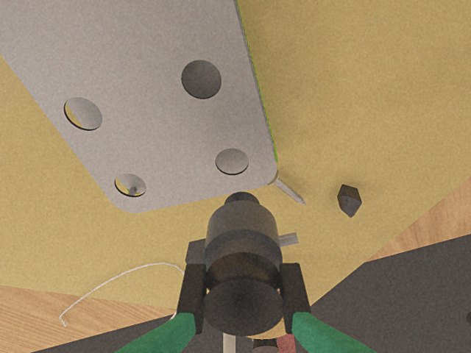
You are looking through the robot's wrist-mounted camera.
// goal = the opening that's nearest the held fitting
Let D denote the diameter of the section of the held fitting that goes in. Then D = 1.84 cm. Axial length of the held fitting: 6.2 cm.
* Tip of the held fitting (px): x=241, y=206
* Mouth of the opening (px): x=232, y=162
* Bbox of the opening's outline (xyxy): [215, 148, 248, 175]
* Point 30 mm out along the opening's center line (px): x=230, y=198
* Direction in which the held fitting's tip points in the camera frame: [0.01, -0.46, 0.89]
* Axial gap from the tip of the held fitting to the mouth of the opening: 27.6 mm
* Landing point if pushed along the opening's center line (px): x=241, y=172
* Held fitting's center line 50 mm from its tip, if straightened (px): x=242, y=298
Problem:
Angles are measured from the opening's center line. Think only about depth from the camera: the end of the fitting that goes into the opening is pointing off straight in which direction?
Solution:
Away from the camera
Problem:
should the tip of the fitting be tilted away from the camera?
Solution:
no
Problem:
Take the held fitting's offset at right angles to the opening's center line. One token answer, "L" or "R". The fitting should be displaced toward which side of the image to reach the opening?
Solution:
L
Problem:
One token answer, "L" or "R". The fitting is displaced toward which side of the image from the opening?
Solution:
R
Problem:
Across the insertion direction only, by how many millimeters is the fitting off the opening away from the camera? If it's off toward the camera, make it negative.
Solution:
+7.4 mm
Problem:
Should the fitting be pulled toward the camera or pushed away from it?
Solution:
pulled
